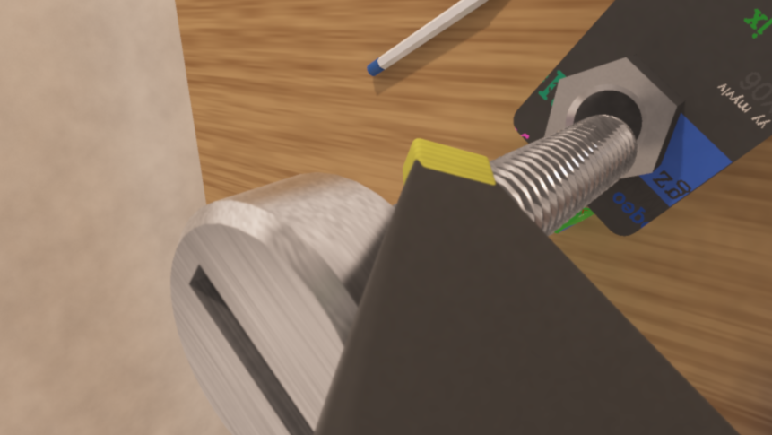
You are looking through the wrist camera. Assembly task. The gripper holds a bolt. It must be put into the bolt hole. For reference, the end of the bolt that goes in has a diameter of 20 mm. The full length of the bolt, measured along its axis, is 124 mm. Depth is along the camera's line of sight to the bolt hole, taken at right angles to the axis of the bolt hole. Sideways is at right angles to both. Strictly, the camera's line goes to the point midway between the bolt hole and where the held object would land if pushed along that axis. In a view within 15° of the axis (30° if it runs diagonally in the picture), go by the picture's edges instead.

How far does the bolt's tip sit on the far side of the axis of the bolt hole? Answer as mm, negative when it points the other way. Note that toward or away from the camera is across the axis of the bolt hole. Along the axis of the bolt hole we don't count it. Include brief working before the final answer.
Leading end at [601, 148], bolt hole at [604, 124]
Gap along the axis ≈ 23.0 mm
Pushed straight in, it lands at [625, 134]
Its miss has a component of 12.9 px towards the camera
Scale that way ≈ 3.32 px/mm
Offset = 12.9 / 3.32 = 3.9 mm
=> -3.9

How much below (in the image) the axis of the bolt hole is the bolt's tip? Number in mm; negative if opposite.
5.8
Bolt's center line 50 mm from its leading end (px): [526, 194]
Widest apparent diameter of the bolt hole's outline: 70 px
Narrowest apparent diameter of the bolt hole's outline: 66 px
